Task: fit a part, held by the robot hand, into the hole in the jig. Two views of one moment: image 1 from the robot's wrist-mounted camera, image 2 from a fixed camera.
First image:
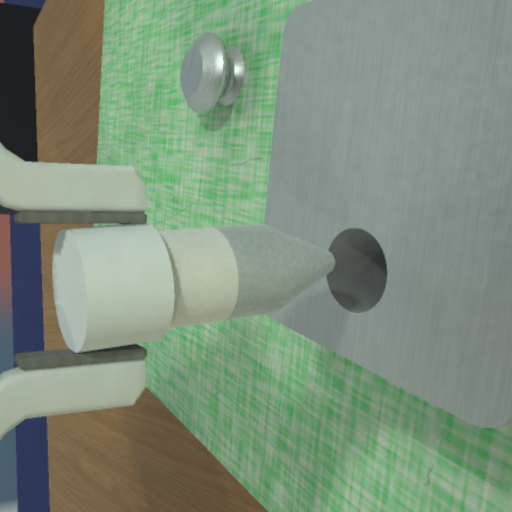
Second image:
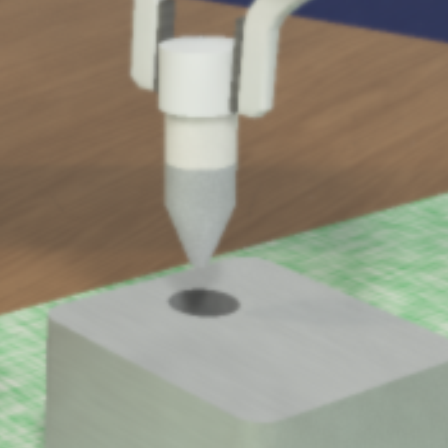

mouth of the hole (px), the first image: (354, 270)
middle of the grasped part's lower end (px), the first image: (327, 261)
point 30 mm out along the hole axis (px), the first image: (218, 275)
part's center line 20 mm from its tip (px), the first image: (229, 272)
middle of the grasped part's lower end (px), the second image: (199, 264)
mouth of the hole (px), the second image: (204, 302)
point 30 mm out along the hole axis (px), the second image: (213, 173)
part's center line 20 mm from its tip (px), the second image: (200, 174)
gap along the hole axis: 11 mm
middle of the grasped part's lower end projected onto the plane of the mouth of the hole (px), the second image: (196, 312)
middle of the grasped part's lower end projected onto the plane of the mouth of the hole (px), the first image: (376, 260)
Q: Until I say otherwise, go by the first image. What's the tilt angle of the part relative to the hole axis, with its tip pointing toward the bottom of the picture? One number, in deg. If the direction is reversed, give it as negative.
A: -4
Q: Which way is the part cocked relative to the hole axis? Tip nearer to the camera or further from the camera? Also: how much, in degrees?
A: 0°
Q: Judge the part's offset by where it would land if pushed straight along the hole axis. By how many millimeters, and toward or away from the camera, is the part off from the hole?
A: 6 mm toward the camera.
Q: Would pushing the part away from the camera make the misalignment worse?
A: No
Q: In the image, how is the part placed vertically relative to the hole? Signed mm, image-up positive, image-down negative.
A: +2 mm
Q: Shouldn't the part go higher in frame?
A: No
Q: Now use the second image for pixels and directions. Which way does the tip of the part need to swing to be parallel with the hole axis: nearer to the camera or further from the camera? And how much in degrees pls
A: 2° further
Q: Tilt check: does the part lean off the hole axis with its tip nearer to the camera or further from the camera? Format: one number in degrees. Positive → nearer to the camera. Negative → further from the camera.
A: 2
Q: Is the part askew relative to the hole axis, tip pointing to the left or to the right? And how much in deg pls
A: 3° right
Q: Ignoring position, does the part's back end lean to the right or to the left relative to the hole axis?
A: left
